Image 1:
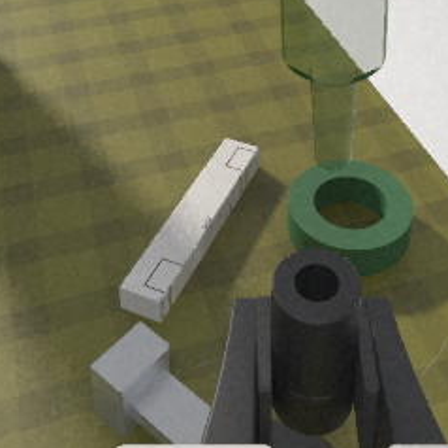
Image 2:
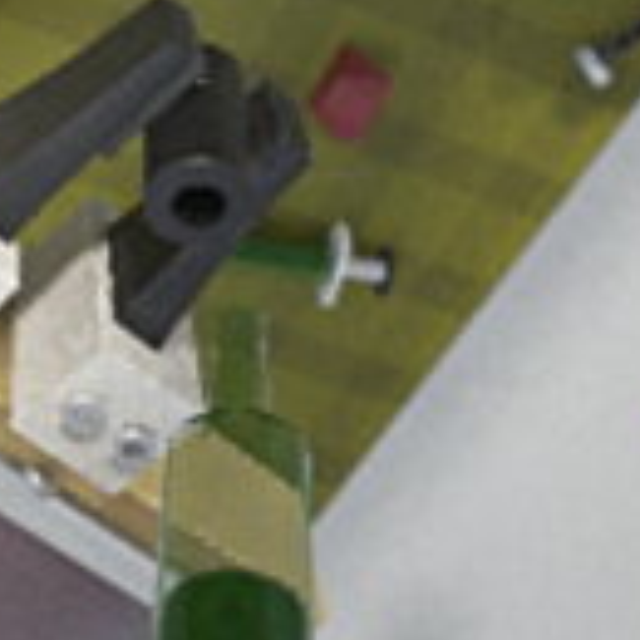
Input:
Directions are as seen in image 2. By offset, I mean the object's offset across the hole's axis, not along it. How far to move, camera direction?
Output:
0.9 mm away from the camera.
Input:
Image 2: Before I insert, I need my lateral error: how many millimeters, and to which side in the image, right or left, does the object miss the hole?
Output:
3.6 mm, right
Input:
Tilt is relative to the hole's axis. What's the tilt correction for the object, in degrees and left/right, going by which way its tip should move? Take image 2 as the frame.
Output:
3° left
